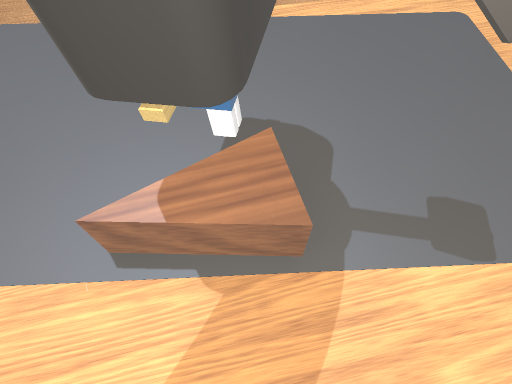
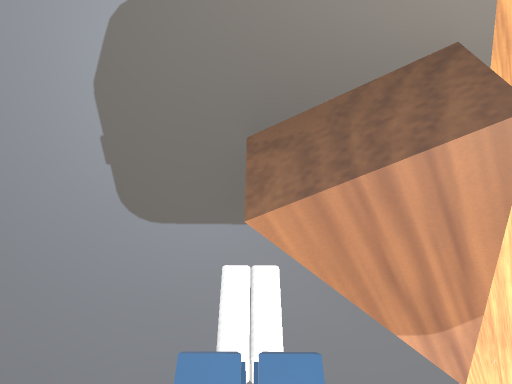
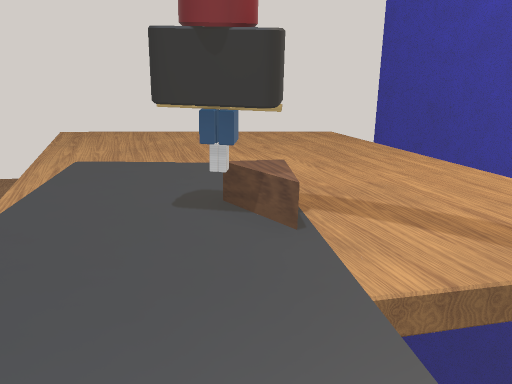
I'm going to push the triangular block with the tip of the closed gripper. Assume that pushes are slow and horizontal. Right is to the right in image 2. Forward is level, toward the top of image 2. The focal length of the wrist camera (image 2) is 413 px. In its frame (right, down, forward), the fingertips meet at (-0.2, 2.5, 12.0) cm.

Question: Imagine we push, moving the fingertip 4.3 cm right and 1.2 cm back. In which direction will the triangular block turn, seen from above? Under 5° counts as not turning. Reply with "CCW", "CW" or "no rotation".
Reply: CCW

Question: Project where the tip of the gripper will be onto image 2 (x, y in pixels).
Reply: (390, 304)

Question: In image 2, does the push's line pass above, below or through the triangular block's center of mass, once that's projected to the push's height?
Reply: Below it
